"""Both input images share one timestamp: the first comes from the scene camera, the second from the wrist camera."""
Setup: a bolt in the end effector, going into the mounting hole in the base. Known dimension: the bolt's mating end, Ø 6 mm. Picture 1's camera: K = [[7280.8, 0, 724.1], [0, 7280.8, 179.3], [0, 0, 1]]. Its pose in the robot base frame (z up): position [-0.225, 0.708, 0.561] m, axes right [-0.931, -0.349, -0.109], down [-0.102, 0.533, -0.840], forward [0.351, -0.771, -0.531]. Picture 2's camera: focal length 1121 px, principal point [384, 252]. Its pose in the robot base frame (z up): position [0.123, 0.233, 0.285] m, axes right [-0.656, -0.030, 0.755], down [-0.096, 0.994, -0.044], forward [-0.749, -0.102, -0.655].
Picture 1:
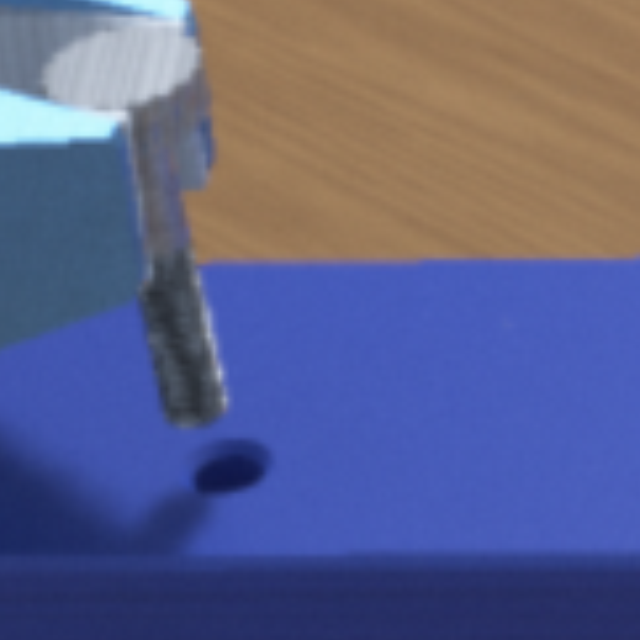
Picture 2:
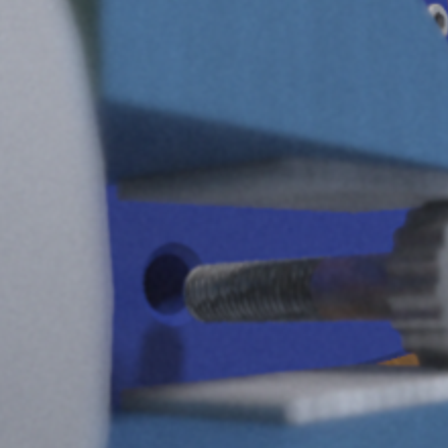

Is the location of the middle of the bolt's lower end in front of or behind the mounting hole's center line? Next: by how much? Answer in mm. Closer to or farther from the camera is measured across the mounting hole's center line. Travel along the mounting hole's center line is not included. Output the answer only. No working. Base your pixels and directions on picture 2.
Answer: In front, 1 mm
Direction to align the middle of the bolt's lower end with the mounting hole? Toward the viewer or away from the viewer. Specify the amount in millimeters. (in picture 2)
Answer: Away, 1 mm
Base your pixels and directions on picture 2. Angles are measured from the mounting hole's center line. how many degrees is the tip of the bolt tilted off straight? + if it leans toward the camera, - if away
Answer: -2°
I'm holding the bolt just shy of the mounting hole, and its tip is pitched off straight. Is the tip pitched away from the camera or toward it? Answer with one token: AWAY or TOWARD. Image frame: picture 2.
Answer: AWAY
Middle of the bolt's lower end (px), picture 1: [196, 412]
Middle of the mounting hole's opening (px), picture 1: [225, 466]
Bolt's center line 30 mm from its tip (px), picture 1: [135, 132]
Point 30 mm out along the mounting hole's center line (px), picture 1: [176, 191]
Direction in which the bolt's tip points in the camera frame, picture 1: [0.14, 0.84, 0.52]
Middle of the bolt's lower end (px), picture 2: [205, 293]
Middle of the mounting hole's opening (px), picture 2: [175, 284]
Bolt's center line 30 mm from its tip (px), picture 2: [429, 285]
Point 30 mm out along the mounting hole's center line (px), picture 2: [388, 275]
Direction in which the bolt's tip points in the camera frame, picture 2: [-0.73, 0.05, 0.68]
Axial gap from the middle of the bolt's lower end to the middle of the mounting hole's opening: 7 mm
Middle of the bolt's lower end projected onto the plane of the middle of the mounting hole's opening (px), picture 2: [164, 295]
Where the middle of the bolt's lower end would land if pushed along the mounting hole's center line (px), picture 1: [206, 472]
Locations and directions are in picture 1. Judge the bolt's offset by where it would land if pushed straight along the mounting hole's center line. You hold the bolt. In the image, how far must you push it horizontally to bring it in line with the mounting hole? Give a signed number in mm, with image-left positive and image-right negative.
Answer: -2 mm
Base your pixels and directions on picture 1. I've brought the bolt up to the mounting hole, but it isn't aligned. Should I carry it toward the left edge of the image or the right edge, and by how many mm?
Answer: The right edge, 2 mm
